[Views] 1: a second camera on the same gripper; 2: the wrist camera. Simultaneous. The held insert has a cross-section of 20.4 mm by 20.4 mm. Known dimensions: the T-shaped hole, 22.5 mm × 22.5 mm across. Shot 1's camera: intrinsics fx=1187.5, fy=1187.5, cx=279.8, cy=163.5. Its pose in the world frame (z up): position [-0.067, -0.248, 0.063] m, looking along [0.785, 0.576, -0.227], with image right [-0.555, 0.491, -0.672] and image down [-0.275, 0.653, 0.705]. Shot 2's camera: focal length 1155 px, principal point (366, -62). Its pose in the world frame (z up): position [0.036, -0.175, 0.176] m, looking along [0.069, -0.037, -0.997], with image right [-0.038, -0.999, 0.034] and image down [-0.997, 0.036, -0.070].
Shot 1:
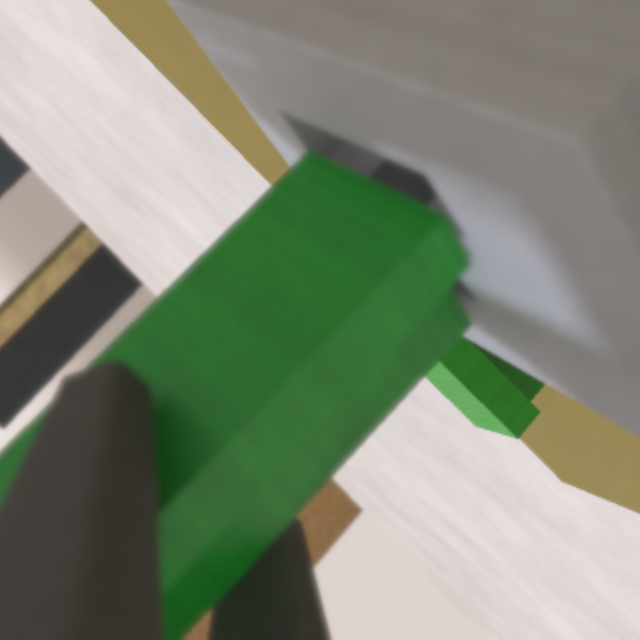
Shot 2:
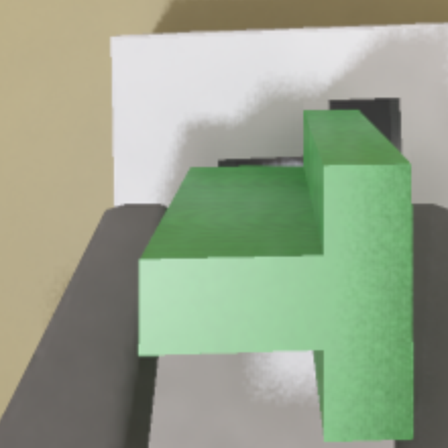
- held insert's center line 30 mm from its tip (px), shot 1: (198, 472)
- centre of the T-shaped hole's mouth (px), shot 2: (311, 193)
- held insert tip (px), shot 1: (413, 249)
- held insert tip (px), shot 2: (274, 194)
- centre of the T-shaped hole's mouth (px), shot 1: (398, 216)
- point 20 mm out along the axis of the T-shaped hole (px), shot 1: (259, 369)
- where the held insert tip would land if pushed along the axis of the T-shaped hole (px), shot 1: (417, 244)
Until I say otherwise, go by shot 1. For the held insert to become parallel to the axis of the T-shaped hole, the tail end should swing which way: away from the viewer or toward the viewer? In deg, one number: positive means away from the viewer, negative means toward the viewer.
2.0
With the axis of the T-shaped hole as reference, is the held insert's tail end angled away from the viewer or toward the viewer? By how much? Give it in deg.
toward, 2.0 degrees
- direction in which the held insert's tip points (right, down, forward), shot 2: [-0.08, 0.07, 0.99]
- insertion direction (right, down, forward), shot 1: [0.67, -0.71, 0.23]
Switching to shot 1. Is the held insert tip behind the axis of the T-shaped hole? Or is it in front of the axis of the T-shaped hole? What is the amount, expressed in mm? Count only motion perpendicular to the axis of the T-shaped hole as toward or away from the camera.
behind, 3.2 mm
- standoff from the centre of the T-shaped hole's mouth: 0.6 mm
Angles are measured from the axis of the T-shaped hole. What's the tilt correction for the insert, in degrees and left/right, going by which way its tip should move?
1.9° left
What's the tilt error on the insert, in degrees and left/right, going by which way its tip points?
1.9° right
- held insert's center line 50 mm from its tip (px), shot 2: (276, 290)
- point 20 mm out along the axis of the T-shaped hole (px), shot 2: (309, 222)
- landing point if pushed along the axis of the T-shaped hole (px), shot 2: (274, 194)
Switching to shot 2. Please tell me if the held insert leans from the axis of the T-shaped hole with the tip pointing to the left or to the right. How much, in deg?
left, 2.8 degrees
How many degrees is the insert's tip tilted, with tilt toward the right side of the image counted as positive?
-2.8°
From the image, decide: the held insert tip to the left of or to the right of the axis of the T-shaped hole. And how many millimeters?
left, 4.5 mm
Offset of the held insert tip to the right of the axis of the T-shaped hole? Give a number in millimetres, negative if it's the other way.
-4.5
